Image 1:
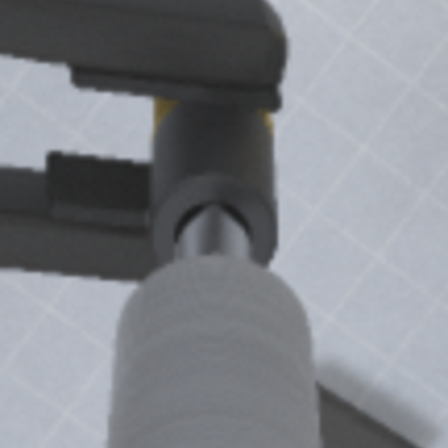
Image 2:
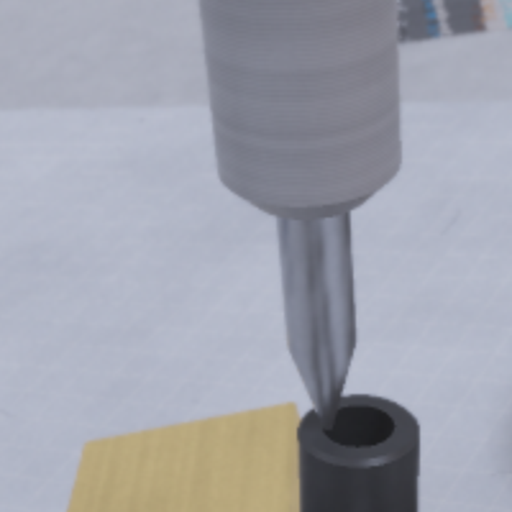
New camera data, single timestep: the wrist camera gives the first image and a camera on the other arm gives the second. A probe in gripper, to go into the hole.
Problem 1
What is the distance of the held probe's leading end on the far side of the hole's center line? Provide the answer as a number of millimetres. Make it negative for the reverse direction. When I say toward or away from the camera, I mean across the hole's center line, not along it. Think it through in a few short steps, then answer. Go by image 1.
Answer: Image 1: tip at [213, 207], hole at [212, 237]
Image 2: tip at [327, 427], hole at [358, 425]
Let g be the gap along the axis, d the offset away from image 1's camera, and s the offset to the right in image 1
s ≈ 0.0 mm
In image 1 it looks -2.1 mm out along the axis: 0.44 g + 0.9 d = -2.1
In image 2 it looks -0.1 mm out along the axis: 0.82 g + 0.1 d + 0.57 s = -0.1
Solving: g = 0.2 mm, d = -2.4 mm
So: -2.4
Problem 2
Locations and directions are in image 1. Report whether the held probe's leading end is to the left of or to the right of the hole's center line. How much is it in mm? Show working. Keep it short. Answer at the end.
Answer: Tip at [213, 207], hole at [212, 237]
Gap along the axis ≈ 0.2 mm
Pushed straight in, it lands at [213, 206]
Its miss has a component of 0.5 px to the right
Scale that way ≈ 14.05 px/mm
Offset = 0.5 / 14.05 = 0.0 mm
So: 0.0 mm
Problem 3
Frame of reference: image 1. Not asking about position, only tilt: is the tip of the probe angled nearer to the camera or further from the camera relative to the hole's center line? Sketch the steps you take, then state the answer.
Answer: Tip at [213, 207]
30 mm back along its center line: [213, 406]
If it were straight, that would be at [213, 424]
The difference has a component of 17.8 px nearer to the camera
At about 14.55 px/mm, that's 17.8 / 14.55 = 1.2 mm
Its rear end leans asin(1.2 / 30) = 2° that way, so its tip points further from the camera
So: further
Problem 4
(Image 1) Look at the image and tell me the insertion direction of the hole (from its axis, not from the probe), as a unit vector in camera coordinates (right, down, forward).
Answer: [0.00, -0.50, 0.87]
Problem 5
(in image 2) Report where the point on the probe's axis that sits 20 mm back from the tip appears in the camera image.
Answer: [311, 188]
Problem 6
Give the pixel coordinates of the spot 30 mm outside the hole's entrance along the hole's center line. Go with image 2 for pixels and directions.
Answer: [356, 44]
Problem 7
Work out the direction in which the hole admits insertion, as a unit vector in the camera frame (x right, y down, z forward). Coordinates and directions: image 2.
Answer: [0.01, 0.80, 0.60]
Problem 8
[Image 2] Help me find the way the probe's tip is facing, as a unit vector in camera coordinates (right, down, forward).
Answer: [0.05, 0.79, 0.61]
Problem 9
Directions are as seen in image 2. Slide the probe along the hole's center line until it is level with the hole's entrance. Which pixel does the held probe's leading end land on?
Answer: [327, 429]
